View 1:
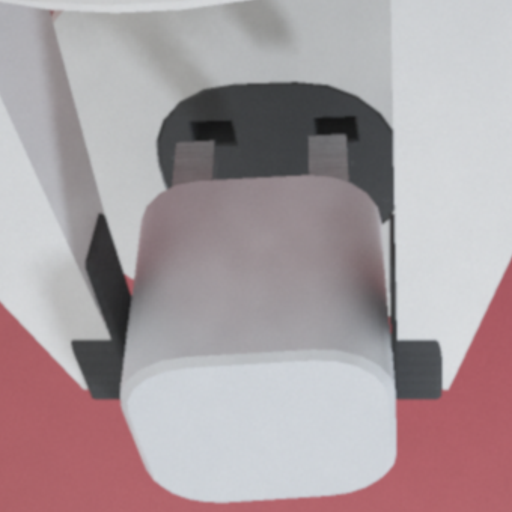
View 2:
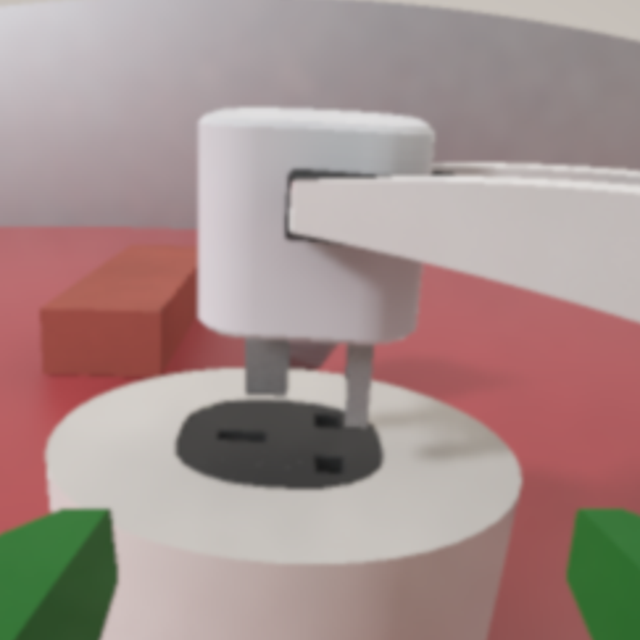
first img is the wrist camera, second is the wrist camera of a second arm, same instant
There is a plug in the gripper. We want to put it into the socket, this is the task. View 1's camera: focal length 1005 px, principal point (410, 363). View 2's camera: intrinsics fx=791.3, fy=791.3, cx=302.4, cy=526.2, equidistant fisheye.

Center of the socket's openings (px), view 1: (281, 172)
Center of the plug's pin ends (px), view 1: (269, 187)
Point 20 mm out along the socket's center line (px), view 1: (272, 249)
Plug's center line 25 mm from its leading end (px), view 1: (267, 294)
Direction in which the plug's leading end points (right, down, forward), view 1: [-0.08, -0.80, 0.60]
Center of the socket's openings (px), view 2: (280, 437)
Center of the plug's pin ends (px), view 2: (305, 394)
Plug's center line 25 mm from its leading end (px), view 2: (311, 268)
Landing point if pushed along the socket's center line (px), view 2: (302, 437)
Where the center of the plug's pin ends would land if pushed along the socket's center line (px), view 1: (273, 154)

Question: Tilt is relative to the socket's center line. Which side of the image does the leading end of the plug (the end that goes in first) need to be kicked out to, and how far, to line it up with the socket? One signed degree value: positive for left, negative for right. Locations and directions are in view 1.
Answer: -4.5°

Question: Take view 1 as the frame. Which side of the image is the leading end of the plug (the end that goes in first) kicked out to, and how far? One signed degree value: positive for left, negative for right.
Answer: 4.5°

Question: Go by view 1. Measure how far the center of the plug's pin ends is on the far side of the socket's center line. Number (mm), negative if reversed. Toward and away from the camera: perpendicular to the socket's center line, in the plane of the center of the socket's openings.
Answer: -4.1

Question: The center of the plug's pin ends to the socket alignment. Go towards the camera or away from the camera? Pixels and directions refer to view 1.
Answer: Away

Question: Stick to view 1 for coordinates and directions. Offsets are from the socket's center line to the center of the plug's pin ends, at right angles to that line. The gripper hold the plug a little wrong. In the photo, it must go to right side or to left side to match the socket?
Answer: Right side
